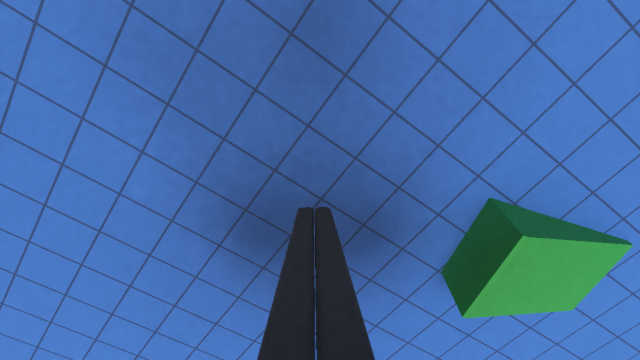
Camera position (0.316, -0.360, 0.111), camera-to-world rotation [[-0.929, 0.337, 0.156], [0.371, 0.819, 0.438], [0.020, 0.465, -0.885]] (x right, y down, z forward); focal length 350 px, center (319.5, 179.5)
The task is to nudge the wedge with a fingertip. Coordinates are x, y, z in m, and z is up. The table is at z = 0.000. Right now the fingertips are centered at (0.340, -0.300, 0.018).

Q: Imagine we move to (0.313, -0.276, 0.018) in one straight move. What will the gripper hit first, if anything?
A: Nothing

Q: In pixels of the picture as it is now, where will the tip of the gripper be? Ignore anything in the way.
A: (415, 250)

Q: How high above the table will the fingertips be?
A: 0.018 m
